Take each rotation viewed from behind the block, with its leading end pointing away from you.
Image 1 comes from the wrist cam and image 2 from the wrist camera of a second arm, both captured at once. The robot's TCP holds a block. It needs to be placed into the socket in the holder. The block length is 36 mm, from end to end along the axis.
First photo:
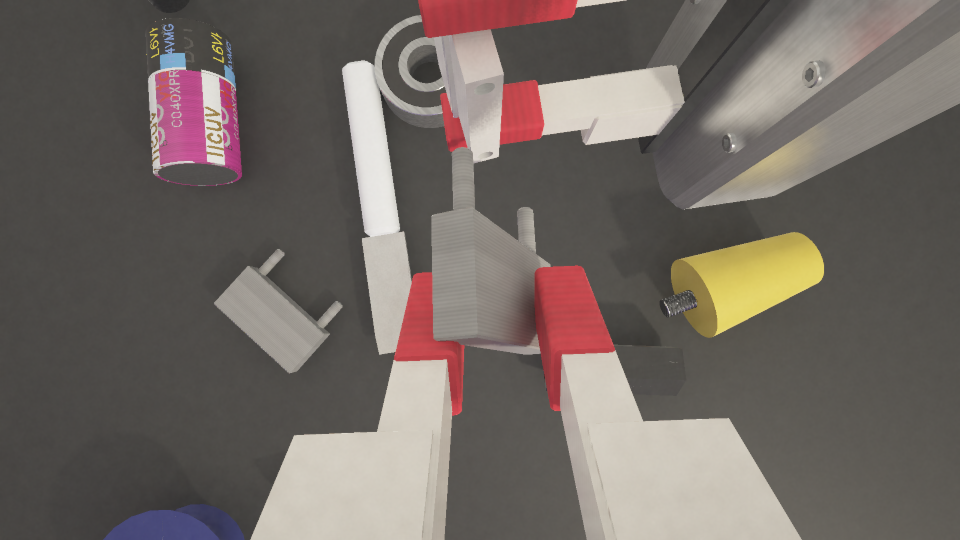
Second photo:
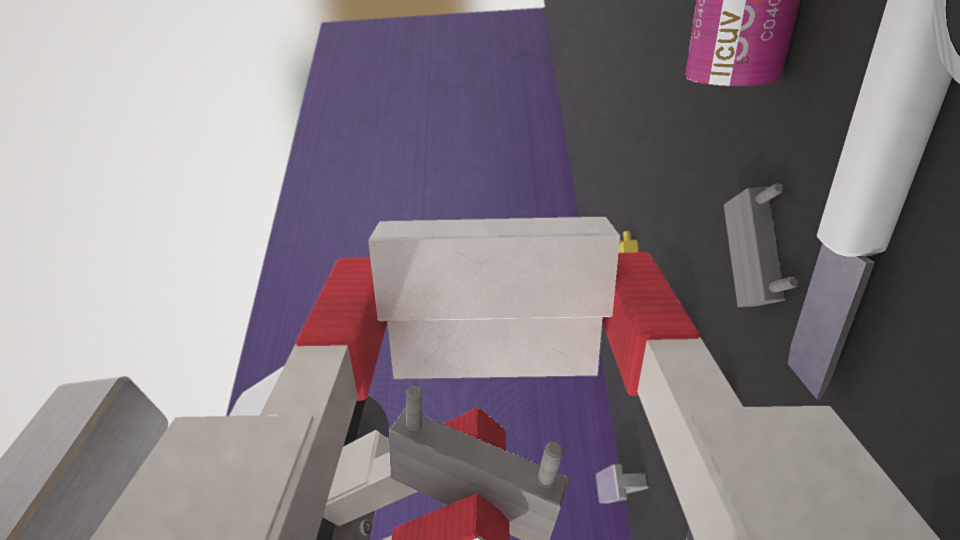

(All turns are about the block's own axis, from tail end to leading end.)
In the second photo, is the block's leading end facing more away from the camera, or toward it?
toward
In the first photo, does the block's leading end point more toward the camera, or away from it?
away
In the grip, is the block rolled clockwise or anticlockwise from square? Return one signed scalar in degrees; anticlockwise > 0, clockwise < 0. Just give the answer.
+22.8
